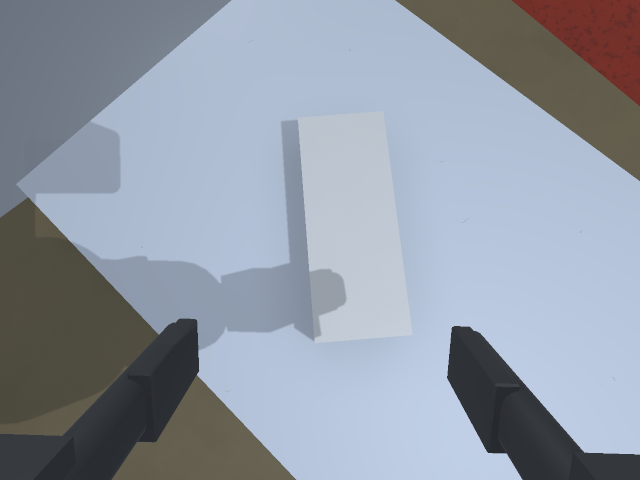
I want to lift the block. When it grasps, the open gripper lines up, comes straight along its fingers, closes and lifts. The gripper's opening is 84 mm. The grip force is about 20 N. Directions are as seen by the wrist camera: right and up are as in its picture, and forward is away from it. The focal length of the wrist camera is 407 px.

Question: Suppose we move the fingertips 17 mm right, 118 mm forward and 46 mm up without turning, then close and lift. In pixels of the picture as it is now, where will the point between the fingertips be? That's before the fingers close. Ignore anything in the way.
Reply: (349, 225)

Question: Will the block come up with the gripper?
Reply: Yes

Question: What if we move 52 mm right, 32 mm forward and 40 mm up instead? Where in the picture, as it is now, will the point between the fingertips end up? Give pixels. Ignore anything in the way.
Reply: (448, 232)
